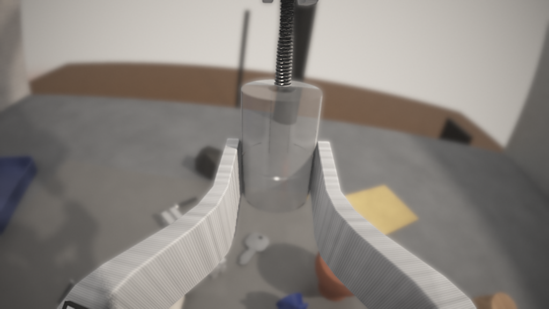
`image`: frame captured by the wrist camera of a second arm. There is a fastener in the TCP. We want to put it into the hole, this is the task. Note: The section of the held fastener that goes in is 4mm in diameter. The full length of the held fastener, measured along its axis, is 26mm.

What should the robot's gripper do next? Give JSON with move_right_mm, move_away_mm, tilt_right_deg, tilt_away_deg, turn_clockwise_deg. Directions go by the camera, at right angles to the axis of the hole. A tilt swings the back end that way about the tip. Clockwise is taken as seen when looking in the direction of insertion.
{"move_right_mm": -0.1, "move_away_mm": -0.2, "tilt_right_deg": 0, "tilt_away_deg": 0, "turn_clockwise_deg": 0}
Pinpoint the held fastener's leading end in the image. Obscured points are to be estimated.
(282, 85)
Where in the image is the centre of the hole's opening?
(282, 88)
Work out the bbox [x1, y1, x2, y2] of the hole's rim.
[271, 85, 292, 91]
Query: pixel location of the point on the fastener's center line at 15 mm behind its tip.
(286, 17)
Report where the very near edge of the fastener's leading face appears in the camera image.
(282, 87)
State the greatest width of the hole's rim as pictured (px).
21 px
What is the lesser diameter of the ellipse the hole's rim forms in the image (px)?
5 px
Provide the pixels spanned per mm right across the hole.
4.5
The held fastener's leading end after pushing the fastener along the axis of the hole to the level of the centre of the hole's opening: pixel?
(282, 88)
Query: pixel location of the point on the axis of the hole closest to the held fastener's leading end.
(282, 85)
